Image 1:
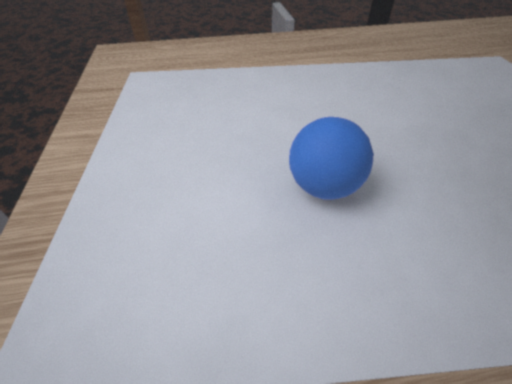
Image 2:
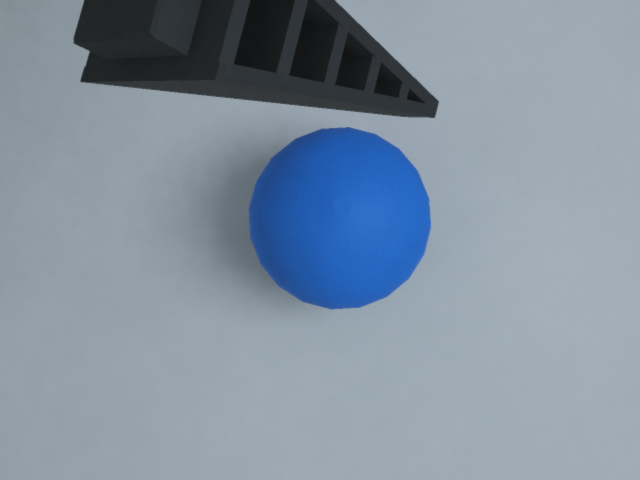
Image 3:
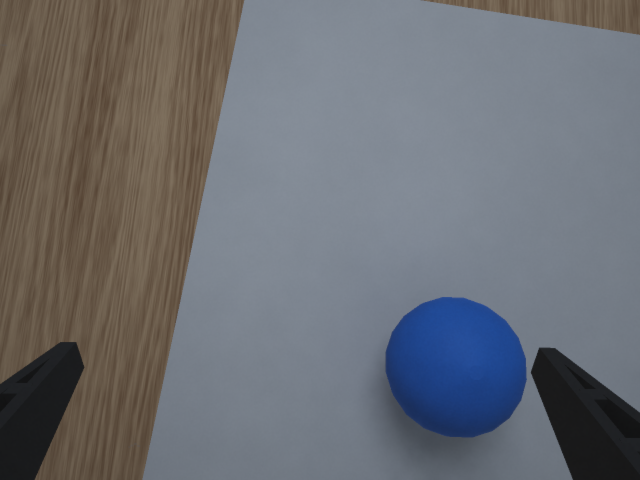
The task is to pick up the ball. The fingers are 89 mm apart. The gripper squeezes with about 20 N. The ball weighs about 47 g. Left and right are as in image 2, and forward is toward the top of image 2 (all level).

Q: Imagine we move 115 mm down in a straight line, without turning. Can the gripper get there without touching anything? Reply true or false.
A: false
